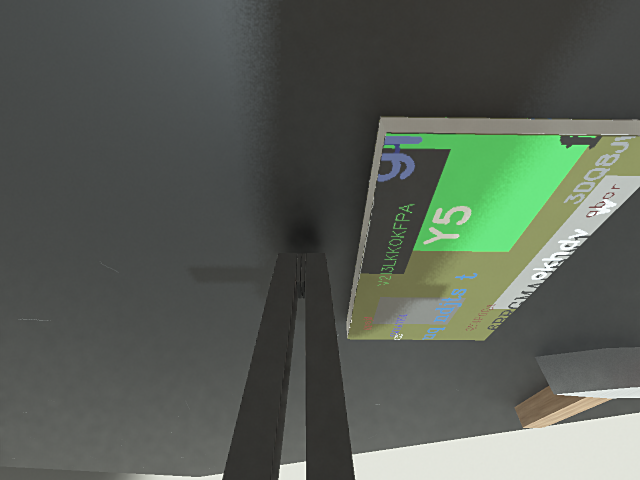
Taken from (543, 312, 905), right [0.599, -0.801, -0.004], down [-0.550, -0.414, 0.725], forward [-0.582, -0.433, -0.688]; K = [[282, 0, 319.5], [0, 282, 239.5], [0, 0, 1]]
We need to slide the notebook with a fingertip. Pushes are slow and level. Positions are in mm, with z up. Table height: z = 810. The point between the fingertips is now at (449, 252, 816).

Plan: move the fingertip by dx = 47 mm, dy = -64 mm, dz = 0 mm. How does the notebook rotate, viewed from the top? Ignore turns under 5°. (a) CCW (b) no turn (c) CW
b

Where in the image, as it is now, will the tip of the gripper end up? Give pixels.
(459, 264)

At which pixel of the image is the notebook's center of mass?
(450, 266)

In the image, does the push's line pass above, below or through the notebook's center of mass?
Through it
